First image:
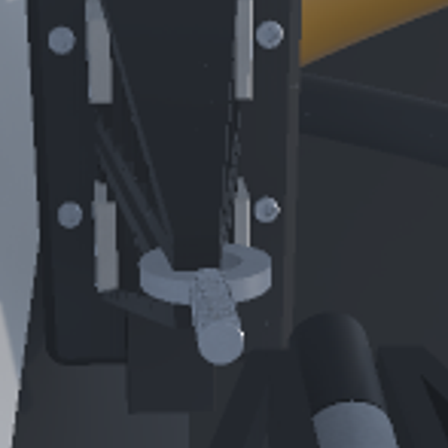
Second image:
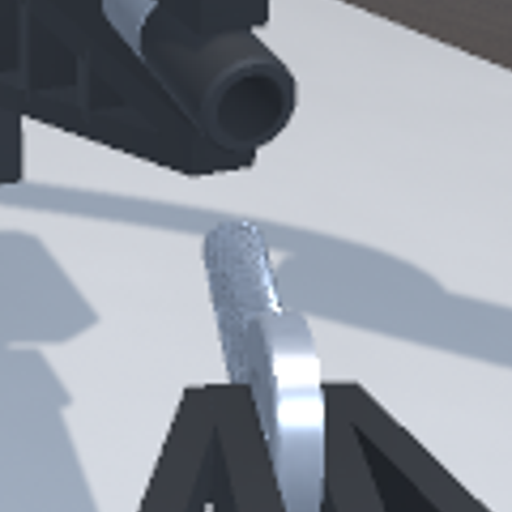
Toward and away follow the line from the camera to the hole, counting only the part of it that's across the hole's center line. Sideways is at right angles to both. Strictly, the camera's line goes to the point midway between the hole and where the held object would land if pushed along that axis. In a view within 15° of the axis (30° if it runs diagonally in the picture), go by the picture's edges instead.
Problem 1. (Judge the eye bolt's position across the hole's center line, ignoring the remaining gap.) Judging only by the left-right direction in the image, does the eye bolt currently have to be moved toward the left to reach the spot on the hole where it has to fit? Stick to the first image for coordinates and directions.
No
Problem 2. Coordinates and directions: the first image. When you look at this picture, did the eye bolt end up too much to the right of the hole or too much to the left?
left
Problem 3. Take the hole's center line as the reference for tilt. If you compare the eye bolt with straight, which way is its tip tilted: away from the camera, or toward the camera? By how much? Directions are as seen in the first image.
Toward the camera, 14.7 degrees
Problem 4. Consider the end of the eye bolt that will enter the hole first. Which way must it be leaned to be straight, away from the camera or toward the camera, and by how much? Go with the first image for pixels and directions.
Away from the camera, 14.7°
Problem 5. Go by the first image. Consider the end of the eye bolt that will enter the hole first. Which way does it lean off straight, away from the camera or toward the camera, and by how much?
Toward the camera, 14.7°
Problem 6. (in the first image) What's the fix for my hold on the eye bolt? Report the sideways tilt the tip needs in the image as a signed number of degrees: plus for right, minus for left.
-3.3°
